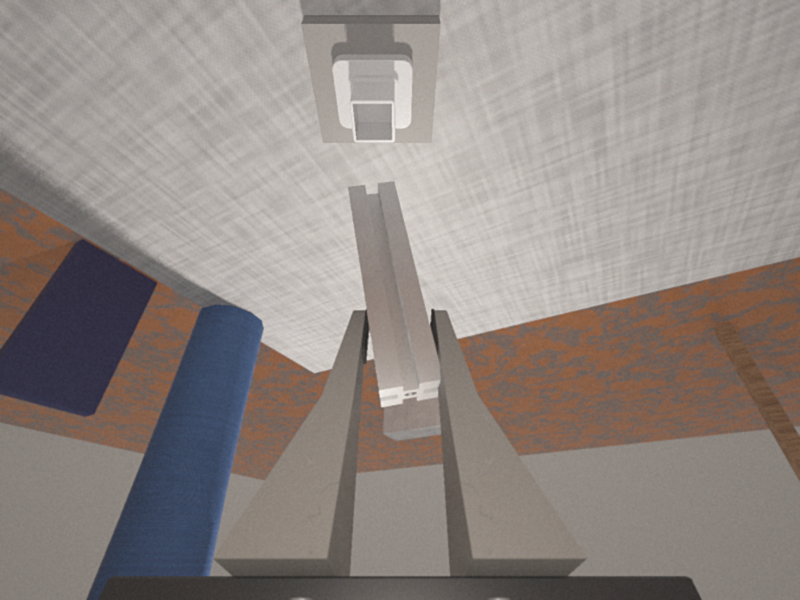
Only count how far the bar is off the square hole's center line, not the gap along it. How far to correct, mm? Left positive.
2.4 mm
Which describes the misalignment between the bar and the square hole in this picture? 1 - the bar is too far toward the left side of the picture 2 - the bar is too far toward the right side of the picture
2
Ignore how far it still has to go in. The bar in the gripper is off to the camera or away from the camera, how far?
To the camera, 2.4 mm.
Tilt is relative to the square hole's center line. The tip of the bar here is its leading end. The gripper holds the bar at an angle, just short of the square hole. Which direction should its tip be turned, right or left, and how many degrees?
Right, 11 degrees
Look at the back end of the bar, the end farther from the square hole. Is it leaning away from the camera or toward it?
Away
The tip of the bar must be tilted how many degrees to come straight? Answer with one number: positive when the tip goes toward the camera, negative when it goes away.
-4°
